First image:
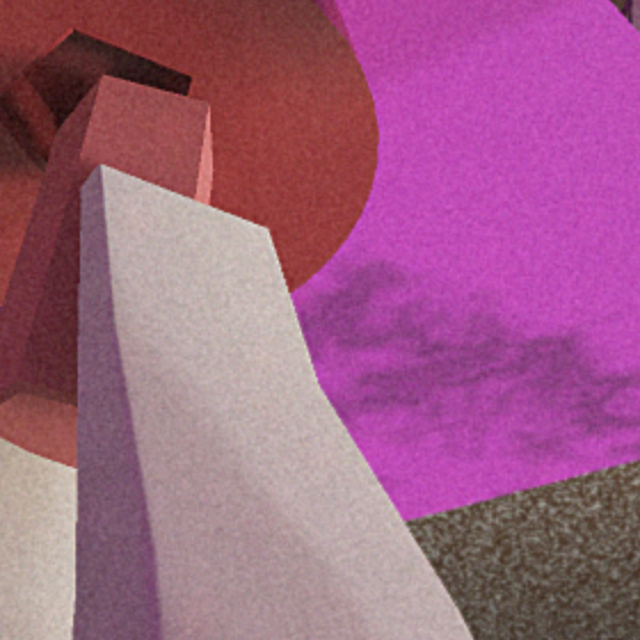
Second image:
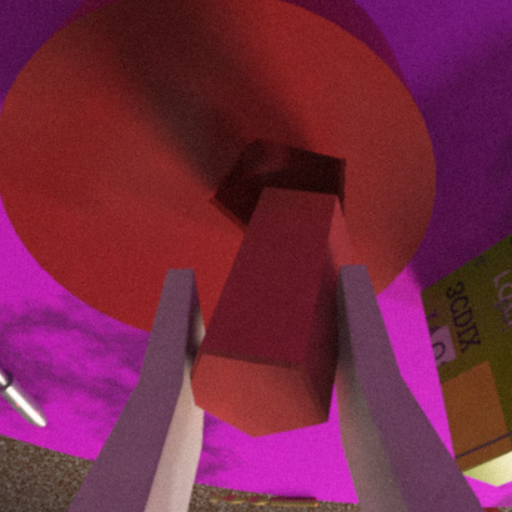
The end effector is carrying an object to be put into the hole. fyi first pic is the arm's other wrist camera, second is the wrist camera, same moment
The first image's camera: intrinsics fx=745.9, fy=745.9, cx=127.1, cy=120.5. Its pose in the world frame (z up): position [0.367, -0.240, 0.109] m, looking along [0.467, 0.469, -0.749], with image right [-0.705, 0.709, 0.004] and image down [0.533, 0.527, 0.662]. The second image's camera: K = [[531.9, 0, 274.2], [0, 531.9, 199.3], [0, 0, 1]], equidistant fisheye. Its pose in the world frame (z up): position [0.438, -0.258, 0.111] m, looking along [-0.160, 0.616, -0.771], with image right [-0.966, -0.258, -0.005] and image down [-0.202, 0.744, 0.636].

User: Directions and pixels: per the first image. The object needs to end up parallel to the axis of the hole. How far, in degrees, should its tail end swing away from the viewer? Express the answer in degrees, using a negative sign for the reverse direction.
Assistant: -7

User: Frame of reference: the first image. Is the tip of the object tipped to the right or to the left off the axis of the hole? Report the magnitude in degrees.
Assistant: right, 10°

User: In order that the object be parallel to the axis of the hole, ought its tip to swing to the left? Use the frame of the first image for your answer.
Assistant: yes
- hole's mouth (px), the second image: (282,196)

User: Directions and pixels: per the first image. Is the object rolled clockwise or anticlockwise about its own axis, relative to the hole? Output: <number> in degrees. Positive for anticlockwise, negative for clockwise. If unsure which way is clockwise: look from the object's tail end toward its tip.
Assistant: 15

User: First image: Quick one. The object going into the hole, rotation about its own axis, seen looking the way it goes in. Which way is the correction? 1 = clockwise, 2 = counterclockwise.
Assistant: 1
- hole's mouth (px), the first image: (93,116)
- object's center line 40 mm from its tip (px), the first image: (78,420)

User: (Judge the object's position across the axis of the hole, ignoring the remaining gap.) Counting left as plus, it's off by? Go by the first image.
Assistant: -6.7 mm

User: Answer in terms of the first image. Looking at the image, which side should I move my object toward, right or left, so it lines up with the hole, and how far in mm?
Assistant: Left, 6.7 mm
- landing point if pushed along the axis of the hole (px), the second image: (298,218)
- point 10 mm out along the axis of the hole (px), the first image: (91,166)
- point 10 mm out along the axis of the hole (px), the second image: (283,231)
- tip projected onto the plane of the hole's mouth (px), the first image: (141,115)
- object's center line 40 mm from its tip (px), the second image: (254,390)
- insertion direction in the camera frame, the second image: [0.01, -0.64, 0.77]
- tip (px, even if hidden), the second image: (299,229)
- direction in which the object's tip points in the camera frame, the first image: [0.17, -0.74, 0.65]
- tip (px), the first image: (141,130)
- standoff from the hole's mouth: 3.2 mm
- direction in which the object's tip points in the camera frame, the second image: [0.20, -0.55, 0.81]

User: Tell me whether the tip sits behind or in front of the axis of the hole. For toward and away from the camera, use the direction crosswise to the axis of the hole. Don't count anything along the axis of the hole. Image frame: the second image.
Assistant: behind

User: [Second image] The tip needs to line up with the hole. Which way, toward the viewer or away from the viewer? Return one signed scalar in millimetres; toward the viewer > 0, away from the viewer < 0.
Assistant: 5.9
